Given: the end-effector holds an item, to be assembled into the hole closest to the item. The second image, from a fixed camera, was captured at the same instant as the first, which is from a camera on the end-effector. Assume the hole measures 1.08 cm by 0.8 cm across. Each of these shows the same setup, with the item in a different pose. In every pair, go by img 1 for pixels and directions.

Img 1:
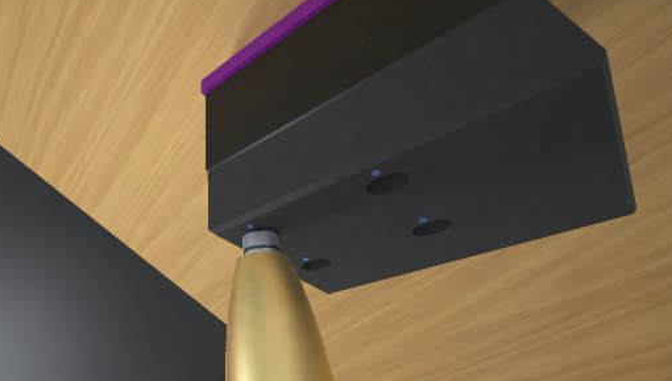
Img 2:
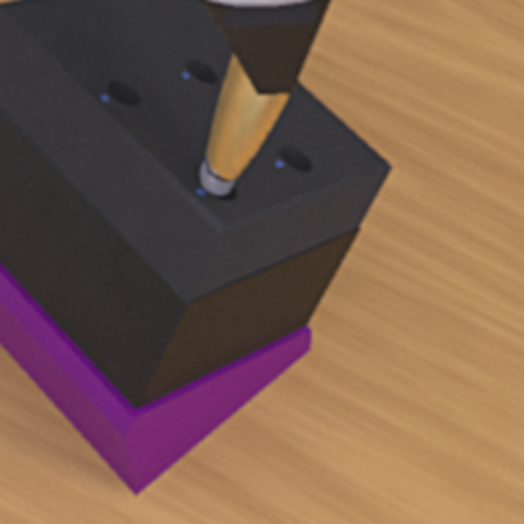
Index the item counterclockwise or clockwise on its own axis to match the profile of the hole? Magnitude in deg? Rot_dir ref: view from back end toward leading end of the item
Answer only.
37 degrees counterclockwise
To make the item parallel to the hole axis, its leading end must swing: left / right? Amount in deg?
1 degree right
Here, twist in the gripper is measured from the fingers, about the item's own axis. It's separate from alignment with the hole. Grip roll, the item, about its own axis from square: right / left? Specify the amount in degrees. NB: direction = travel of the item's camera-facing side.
8 degrees left
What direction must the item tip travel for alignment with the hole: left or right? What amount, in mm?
1 mm right
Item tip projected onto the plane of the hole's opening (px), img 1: [258, 230]

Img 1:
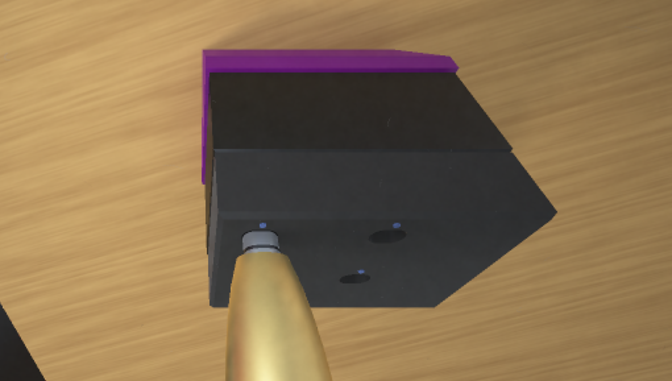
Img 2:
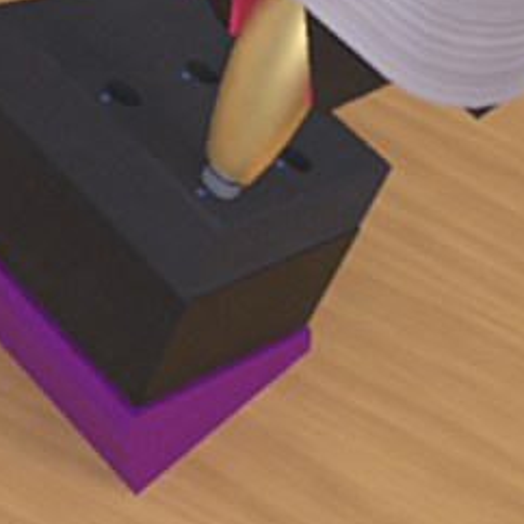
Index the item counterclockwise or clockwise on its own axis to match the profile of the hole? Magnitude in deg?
0 degrees
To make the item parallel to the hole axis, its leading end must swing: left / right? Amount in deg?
0 degrees
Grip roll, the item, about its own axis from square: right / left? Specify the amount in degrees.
0 degrees
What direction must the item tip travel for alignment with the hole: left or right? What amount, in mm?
0 mm
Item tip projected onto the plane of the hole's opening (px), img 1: [259, 236]

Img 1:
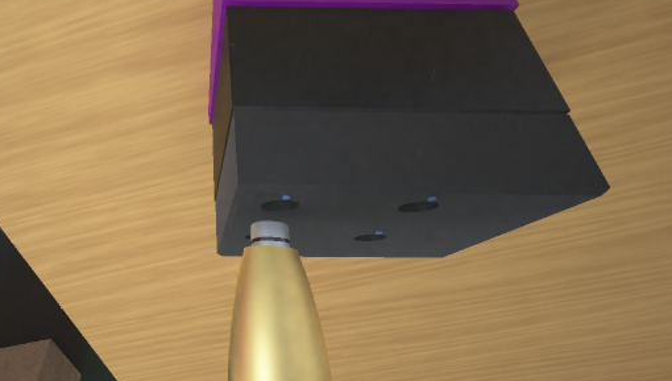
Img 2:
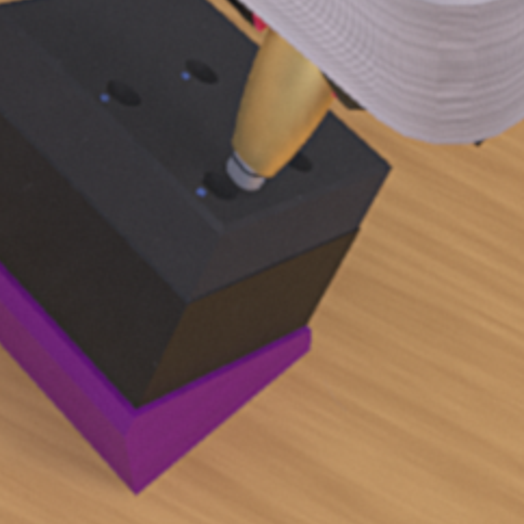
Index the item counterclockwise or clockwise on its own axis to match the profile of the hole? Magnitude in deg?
8 degrees counterclockwise
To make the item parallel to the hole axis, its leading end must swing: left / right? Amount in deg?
1 degree left
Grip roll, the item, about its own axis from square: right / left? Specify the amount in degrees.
9 degrees right
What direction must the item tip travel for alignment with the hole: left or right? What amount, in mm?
4 mm right
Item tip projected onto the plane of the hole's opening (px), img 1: [267, 211]
